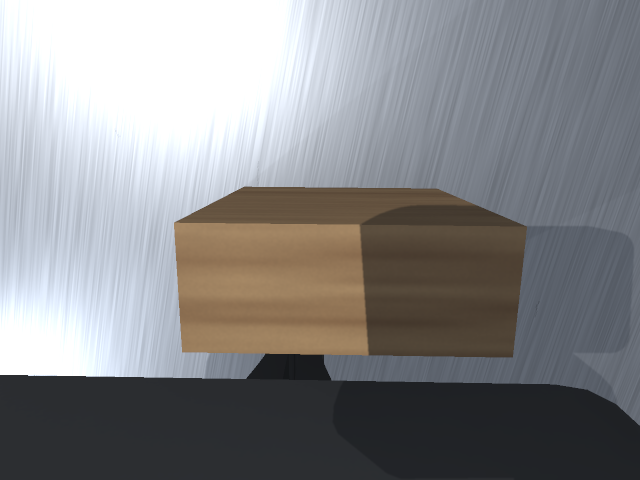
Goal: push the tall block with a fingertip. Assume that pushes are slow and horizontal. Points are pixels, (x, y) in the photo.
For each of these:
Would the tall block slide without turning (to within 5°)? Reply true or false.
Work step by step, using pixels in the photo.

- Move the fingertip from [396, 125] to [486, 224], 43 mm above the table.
Center of mass: [342, 249]
Looking along the push, its line passes 32 mm left of the center of mass.
Pushing on the left turns it clockwise.
Answer: false
